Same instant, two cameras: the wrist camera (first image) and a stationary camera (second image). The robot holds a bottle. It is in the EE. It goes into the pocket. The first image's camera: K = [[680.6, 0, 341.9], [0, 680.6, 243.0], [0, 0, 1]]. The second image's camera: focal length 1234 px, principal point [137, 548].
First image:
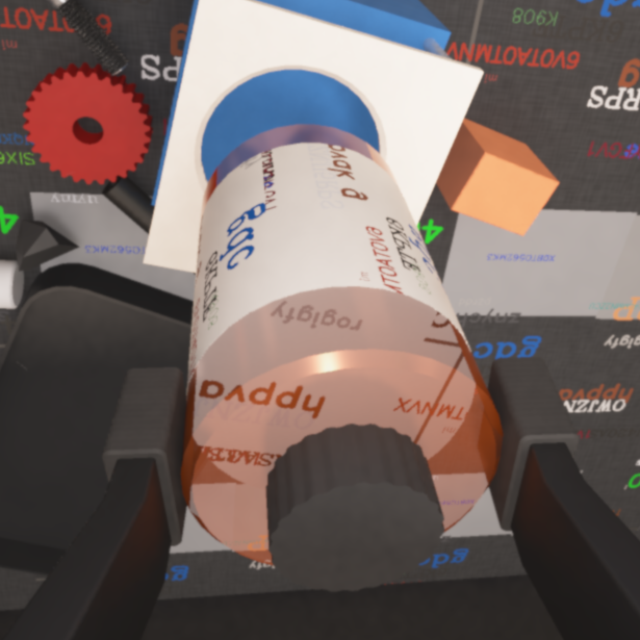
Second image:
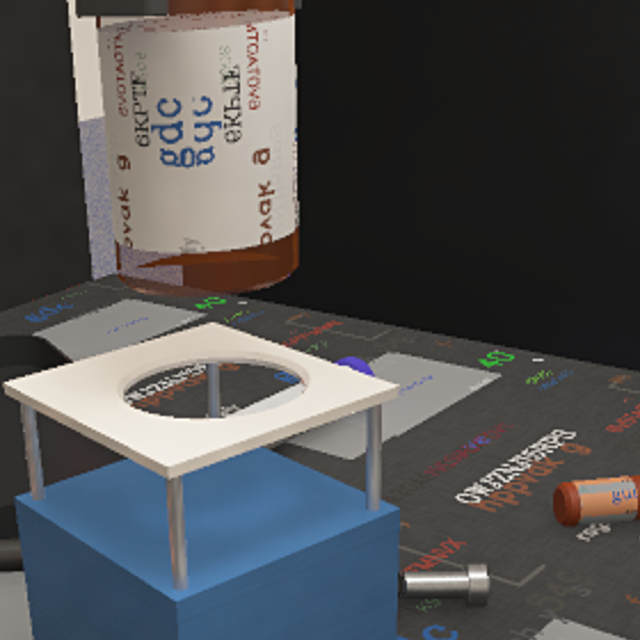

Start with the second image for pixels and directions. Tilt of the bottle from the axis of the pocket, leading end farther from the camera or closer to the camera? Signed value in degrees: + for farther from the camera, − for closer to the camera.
0
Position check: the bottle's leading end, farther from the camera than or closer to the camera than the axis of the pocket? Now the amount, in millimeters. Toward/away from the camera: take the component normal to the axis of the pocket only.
0 mm
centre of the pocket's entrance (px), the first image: [292, 159]
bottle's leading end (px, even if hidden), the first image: [302, 214]
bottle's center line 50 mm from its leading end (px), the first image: [320, 320]
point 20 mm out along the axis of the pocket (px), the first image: [297, 186]
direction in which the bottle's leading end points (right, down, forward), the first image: [-0.13, -0.54, 0.83]
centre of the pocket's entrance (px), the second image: [213, 382]
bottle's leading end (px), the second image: [207, 273]
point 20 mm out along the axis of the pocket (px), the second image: [210, 326]
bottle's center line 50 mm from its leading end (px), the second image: [199, 114]
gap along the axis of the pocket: 38 mm
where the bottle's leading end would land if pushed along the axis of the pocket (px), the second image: [212, 382]
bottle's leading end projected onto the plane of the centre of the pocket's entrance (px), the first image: [292, 159]
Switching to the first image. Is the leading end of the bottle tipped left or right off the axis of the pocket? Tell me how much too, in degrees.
0°
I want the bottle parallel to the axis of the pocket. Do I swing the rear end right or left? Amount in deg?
0°
